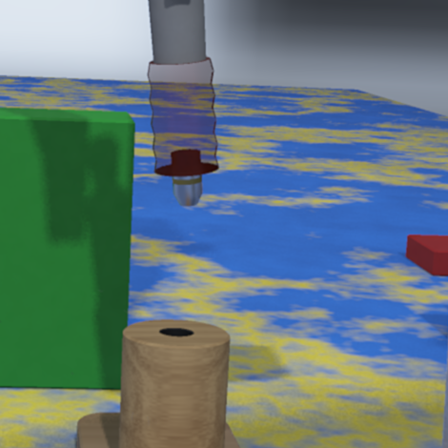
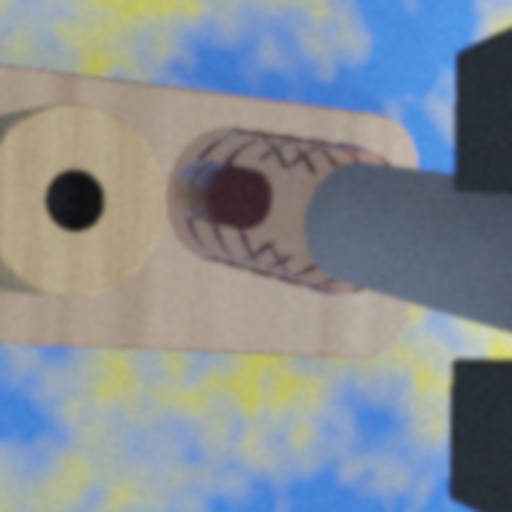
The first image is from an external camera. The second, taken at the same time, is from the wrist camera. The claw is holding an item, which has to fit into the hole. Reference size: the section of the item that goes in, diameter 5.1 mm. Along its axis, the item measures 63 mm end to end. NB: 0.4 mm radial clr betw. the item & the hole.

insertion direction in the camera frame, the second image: [-0.51, -0.01, 0.86]
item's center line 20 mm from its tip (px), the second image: (320, 215)
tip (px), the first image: (188, 204)
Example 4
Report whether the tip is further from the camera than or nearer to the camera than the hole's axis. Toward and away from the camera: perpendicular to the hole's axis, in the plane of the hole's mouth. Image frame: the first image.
nearer
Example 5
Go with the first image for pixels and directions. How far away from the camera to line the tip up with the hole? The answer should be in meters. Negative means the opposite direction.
0.002
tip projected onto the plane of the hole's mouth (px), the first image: (182, 334)
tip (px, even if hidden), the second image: (191, 187)
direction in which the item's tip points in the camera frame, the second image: [-0.57, -0.14, 0.81]
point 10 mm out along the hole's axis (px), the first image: (179, 277)
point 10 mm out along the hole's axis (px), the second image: (113, 198)
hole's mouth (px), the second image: (75, 200)
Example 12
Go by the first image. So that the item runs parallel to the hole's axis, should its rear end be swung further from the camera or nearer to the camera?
further
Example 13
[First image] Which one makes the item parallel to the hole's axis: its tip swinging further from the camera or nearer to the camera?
nearer
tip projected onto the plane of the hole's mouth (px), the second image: (92, 193)
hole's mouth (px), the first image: (176, 332)
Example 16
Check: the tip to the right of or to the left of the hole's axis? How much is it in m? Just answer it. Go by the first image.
0.001 m right
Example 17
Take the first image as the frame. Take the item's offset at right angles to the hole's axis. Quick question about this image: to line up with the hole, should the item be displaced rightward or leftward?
It should be displaced leftward.
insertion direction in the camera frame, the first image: [-0.04, 0.98, 0.19]
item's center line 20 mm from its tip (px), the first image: (181, 88)
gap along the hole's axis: 0.023 m
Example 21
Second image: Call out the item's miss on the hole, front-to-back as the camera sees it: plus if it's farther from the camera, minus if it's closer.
+2 mm
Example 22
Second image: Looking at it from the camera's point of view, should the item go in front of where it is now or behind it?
front
